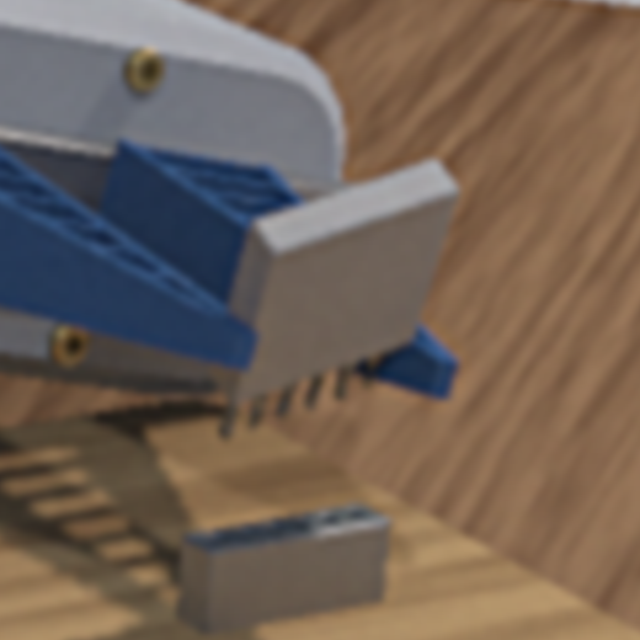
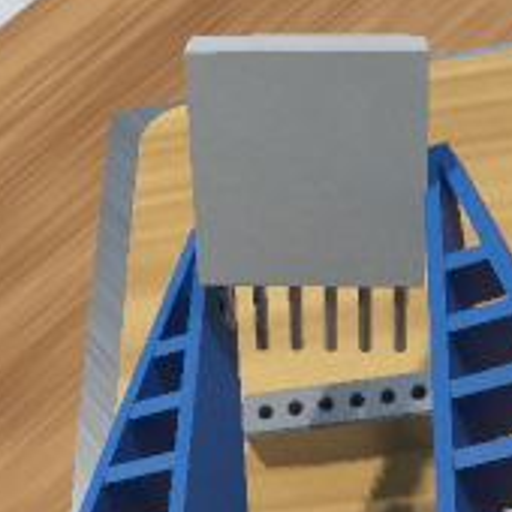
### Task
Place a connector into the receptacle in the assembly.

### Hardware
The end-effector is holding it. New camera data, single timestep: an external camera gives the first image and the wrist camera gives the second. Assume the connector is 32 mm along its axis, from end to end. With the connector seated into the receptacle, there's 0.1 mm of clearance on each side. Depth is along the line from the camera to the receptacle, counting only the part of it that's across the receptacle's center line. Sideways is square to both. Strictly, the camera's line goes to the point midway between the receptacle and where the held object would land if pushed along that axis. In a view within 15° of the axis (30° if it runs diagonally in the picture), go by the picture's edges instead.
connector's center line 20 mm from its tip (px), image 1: (333, 284)
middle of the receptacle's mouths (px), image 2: (341, 402)
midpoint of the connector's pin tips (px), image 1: (296, 409)
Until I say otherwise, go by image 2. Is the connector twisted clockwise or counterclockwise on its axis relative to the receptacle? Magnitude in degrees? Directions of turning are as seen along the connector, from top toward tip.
0.0°
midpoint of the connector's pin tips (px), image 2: (313, 348)
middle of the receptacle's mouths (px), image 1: (287, 526)
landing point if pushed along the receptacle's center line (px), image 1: (286, 525)
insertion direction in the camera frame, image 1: [-0.06, 0.97, 0.25]
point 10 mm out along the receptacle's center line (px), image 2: (320, 359)
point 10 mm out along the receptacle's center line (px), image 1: (294, 434)
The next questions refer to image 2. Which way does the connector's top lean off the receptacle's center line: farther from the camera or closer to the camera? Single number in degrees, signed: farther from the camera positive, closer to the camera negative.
23.6
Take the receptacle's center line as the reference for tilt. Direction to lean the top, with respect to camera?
Toward the camera.
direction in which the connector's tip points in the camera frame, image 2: [0.00, 0.90, 0.44]
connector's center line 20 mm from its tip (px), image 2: (309, 166)
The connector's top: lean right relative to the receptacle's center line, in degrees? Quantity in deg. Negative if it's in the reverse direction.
21.0
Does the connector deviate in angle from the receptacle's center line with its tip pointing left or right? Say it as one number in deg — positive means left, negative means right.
21.0
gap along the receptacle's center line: 12.7 mm
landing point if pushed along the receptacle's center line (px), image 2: (341, 402)
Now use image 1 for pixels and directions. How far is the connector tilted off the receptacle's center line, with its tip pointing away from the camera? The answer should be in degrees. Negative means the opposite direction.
30.3
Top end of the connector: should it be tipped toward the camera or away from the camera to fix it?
away
